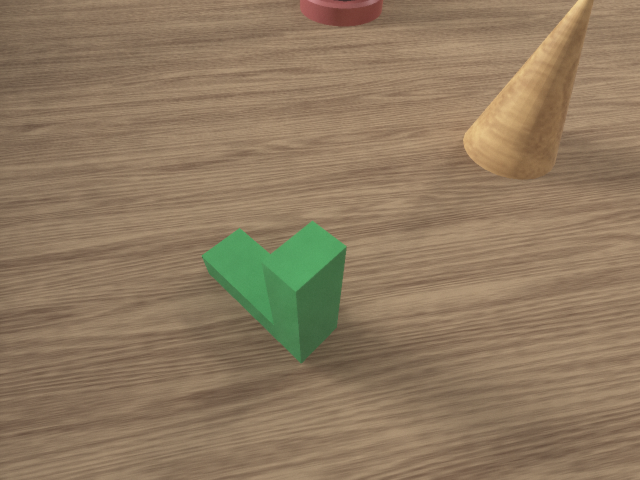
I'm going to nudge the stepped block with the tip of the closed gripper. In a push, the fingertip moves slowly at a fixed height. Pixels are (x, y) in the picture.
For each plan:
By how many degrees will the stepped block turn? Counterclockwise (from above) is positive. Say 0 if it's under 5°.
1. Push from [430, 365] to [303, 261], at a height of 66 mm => 0
